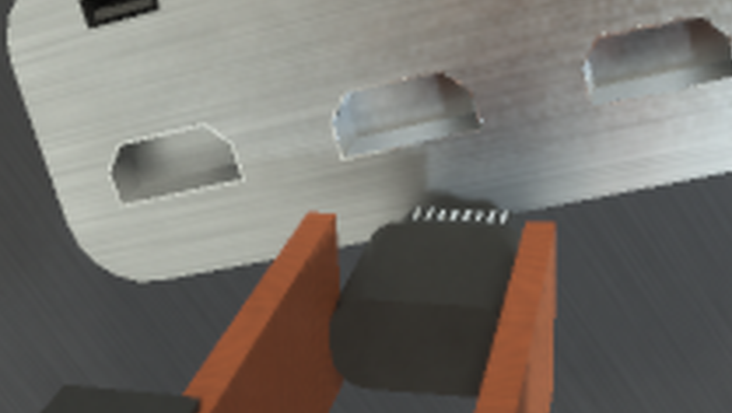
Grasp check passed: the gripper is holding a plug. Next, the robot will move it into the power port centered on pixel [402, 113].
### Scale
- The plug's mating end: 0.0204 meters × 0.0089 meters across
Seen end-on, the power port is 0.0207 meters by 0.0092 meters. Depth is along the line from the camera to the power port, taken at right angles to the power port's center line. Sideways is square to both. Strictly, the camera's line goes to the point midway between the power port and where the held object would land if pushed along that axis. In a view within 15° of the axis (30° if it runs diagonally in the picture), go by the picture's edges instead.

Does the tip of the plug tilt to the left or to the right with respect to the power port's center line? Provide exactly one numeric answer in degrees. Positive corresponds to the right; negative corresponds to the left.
0

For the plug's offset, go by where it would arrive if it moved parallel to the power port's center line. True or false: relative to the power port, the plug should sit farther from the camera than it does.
False

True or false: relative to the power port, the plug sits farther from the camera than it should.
True

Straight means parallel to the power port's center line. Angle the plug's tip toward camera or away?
away

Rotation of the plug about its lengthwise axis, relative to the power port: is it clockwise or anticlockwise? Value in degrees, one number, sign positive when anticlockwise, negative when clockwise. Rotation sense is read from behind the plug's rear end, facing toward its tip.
-14

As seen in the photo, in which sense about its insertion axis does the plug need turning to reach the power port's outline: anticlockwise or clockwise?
anticlockwise

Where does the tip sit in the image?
x=463, y=237

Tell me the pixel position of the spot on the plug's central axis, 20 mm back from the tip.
x=438, y=302

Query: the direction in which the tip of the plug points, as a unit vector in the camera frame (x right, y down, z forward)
[0.18, -0.37, 0.91]

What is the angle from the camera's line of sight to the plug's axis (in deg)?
26°

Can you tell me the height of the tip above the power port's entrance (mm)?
5.0 mm

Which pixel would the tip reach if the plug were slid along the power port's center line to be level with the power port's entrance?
x=468, y=224

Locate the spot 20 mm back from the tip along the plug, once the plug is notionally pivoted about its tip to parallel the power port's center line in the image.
x=441, y=297
